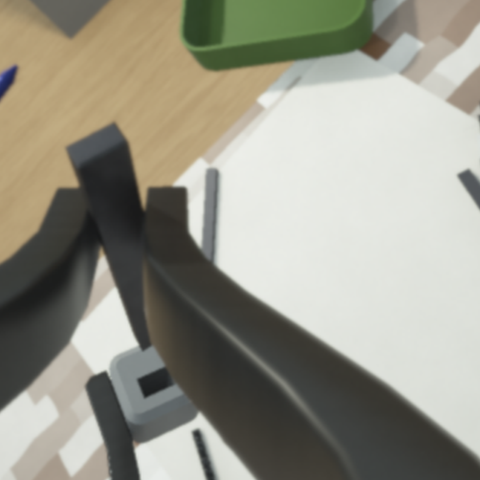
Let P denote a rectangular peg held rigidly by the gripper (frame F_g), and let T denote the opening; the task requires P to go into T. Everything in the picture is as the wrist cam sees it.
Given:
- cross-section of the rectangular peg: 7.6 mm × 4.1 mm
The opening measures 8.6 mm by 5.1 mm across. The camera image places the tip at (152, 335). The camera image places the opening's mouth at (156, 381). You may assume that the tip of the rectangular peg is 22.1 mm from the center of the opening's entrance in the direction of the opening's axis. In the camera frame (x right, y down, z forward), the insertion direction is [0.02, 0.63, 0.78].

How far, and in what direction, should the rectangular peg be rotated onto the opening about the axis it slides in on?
6.4 degrees clockwise

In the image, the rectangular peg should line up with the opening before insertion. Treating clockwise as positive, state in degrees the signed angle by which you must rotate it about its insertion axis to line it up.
+6.4°

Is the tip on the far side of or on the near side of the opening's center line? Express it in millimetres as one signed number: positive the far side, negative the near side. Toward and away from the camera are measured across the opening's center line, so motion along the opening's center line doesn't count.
+3.6

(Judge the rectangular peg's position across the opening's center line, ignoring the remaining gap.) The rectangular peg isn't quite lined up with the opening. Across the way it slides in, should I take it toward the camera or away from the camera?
toward

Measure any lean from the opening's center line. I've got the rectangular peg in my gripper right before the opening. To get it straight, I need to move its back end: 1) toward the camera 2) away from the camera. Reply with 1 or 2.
2

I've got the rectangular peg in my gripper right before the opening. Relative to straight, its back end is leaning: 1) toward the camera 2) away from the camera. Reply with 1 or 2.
1

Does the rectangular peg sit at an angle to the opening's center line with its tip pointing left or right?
right

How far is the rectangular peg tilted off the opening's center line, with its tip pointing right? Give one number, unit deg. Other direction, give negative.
+4.5

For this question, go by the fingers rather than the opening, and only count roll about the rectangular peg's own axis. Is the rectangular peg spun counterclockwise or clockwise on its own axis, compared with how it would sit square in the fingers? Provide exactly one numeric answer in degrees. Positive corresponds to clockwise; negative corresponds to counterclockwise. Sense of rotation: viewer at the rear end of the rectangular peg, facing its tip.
-30.5
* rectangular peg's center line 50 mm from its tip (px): (124, 240)
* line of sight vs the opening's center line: 16.2°
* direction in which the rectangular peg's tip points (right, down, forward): [0.10, 0.60, 0.80]
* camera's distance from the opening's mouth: 18.1 cm
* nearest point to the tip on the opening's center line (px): (155, 351)
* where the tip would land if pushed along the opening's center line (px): (154, 366)
